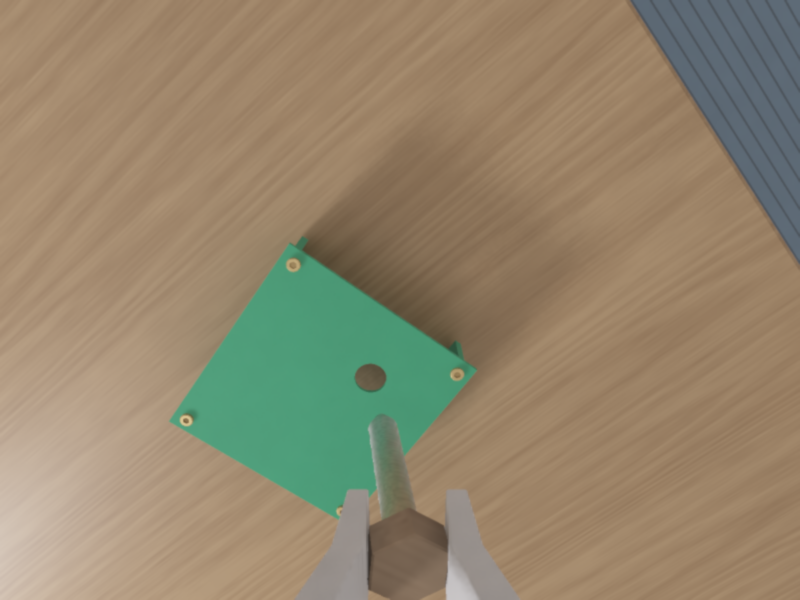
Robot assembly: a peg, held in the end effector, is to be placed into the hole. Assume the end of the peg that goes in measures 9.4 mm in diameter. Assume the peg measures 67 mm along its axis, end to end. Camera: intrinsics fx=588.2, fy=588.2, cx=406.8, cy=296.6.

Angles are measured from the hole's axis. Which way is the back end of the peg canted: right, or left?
It's canted right.
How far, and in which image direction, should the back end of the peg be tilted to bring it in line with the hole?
8° to the left
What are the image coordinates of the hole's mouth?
(370, 378)
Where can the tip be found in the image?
(381, 419)
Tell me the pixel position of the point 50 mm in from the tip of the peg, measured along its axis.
(400, 521)
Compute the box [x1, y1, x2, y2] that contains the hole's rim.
[354, 363, 386, 392]
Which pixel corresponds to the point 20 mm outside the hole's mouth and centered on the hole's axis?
(367, 404)
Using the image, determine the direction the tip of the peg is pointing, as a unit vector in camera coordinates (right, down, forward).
[-0.14, -0.33, 0.93]
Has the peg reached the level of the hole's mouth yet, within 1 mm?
no
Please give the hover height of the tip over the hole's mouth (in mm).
31.6 mm
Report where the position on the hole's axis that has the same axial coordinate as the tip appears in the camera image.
(365, 421)
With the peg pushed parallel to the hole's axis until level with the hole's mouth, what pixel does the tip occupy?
(384, 376)
